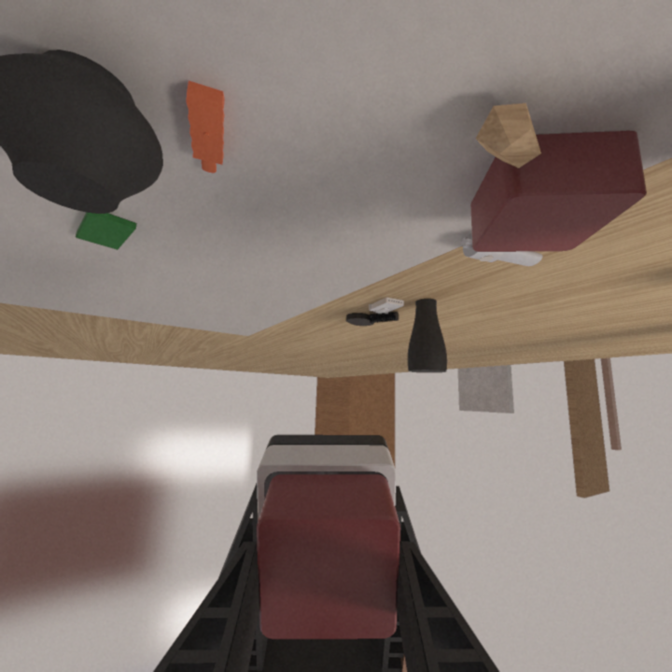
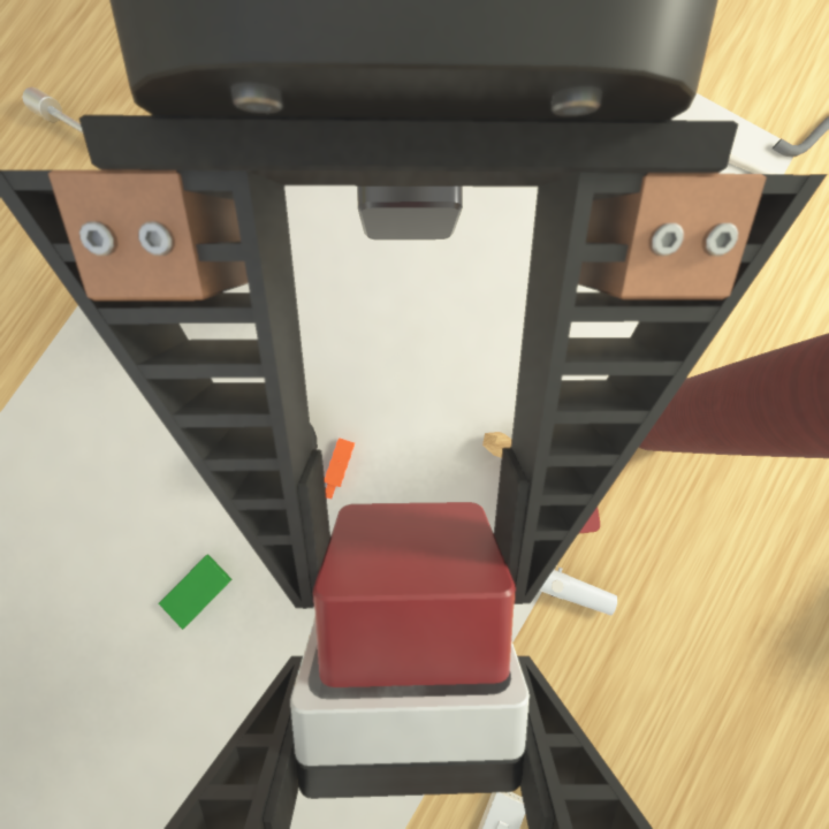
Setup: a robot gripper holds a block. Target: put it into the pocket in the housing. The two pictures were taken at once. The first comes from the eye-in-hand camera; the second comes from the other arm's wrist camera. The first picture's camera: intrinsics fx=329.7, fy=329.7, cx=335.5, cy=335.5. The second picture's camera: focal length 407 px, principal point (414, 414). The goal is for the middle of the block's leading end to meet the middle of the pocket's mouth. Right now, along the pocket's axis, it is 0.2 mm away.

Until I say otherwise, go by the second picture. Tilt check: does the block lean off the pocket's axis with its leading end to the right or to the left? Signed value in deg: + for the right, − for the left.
0.0
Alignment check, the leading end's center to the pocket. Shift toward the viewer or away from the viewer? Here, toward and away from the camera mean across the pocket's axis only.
Toward
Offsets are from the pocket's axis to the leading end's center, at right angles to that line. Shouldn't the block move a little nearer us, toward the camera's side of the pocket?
Yes
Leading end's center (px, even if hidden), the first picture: (329, 526)
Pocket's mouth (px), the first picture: (326, 527)
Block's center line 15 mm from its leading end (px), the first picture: (328, 561)
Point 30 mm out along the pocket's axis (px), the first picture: (323, 608)
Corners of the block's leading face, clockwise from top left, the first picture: (272, 475), (386, 475), (383, 575), (274, 575)
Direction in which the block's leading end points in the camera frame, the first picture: [-0.01, -0.15, 0.99]
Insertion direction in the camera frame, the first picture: [-0.01, -0.15, 0.99]
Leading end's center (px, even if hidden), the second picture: (413, 616)
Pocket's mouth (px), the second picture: (409, 618)
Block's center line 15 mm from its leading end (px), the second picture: (412, 565)
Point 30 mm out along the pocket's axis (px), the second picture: (408, 511)
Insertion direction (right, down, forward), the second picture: [0.00, 0.97, 0.24]
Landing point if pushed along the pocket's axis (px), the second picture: (413, 616)
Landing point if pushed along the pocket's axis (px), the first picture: (329, 526)
